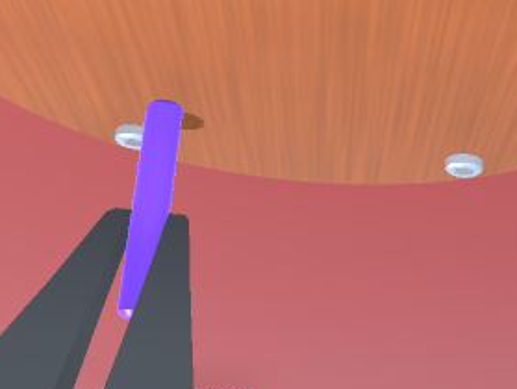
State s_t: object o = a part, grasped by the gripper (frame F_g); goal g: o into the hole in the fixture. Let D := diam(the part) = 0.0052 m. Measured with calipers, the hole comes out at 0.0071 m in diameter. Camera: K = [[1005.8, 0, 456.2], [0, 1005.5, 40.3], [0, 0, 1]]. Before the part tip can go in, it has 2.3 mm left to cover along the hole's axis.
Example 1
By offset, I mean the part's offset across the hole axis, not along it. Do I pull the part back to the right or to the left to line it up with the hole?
right

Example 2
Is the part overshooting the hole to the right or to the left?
left

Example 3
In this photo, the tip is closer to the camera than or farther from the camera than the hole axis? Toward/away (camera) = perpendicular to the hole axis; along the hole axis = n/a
closer

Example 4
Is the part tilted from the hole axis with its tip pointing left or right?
left

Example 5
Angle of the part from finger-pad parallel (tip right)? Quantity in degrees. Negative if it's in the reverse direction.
-3.6

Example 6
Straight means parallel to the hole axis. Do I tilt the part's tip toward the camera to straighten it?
No.

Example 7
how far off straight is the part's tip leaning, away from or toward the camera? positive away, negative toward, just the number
-4.2°

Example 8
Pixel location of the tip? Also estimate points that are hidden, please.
(165, 103)

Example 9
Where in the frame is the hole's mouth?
(181, 120)

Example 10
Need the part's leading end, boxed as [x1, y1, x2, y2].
[151, 99, 178, 108]

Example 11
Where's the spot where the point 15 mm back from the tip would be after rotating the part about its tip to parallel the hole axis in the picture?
(145, 201)

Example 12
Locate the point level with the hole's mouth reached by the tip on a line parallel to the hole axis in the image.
(168, 89)
